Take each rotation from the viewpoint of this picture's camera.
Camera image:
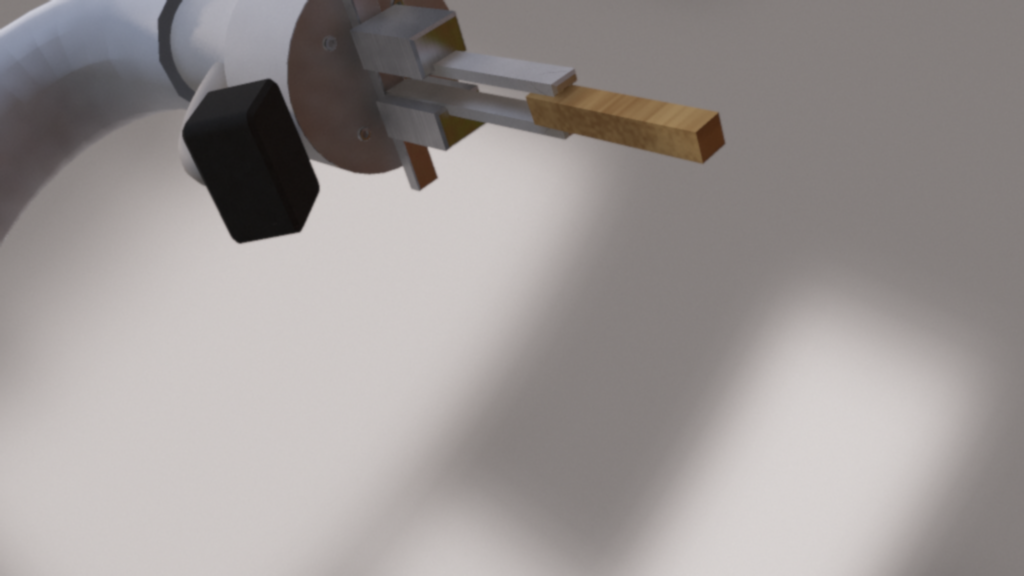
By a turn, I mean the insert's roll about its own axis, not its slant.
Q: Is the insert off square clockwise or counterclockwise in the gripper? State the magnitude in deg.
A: counterclockwise, 4°
